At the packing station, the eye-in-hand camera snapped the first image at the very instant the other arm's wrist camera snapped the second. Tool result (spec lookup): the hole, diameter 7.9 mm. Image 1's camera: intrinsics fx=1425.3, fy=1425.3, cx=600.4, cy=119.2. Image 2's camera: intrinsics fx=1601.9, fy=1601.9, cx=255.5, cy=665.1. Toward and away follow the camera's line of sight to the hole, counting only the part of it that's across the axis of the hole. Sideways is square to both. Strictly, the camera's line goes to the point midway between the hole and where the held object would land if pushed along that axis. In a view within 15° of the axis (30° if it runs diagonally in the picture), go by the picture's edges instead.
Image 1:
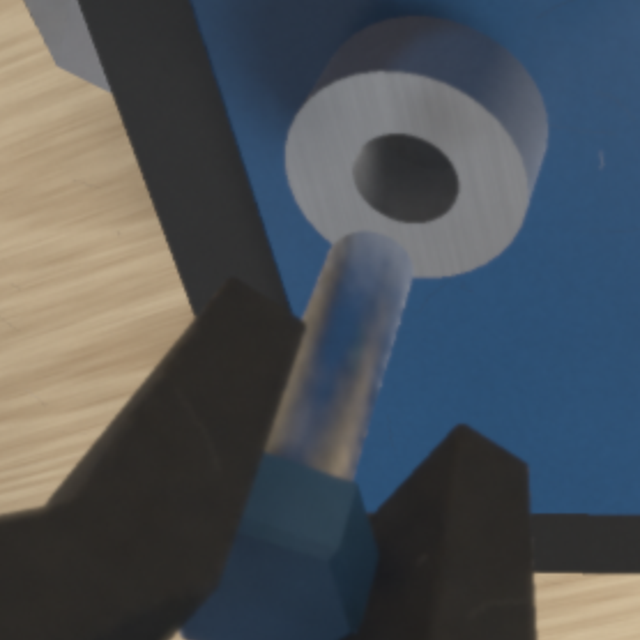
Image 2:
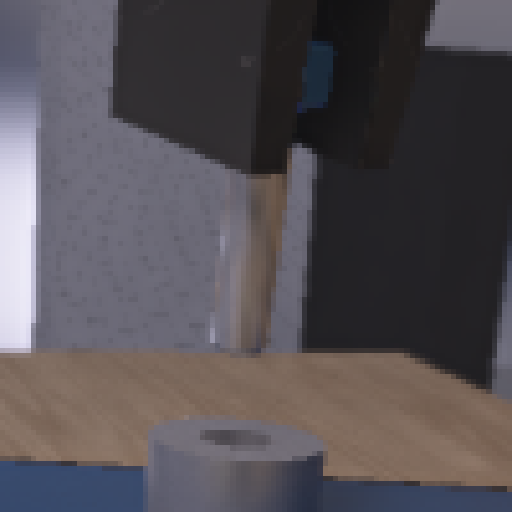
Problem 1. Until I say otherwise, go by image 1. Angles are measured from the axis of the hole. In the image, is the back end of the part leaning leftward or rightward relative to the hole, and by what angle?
Rightward, 3°
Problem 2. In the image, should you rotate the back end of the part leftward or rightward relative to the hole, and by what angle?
Leftward, 3°
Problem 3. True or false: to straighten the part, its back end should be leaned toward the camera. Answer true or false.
false
